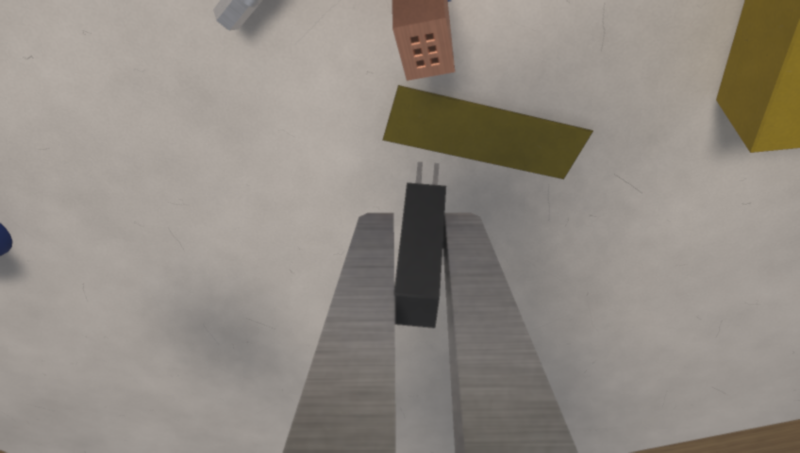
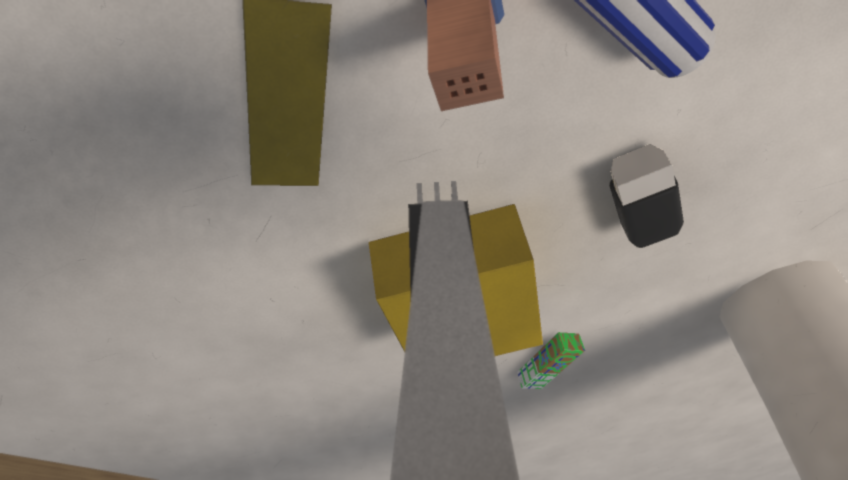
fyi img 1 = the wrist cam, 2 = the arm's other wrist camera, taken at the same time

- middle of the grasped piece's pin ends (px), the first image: [427, 175]
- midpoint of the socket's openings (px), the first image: [425, 51]
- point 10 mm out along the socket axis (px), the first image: [426, 79]
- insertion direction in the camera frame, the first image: [-0.01, -0.82, 0.57]
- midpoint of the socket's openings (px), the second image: [466, 86]
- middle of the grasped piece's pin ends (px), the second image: [436, 190]
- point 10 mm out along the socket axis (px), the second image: [468, 115]
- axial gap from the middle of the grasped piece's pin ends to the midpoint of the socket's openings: 0.032 m
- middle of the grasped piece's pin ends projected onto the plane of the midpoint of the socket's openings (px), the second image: [434, 86]
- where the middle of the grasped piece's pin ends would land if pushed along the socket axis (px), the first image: [422, 76]
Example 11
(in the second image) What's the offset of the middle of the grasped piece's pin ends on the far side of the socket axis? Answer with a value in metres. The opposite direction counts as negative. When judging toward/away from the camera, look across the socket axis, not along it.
-0.001
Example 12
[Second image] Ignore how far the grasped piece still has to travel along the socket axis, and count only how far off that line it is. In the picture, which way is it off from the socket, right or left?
left
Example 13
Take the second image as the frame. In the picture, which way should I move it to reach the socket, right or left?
right
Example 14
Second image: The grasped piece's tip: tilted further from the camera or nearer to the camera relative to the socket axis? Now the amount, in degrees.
6 deg further
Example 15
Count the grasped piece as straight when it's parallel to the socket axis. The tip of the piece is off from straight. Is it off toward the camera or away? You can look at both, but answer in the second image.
away
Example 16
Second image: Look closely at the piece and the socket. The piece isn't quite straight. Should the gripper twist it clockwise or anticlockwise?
anticlockwise
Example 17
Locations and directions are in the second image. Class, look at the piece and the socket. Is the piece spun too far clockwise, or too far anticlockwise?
clockwise
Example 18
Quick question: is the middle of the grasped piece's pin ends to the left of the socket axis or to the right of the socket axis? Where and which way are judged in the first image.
left
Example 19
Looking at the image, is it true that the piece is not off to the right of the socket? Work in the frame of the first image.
Yes
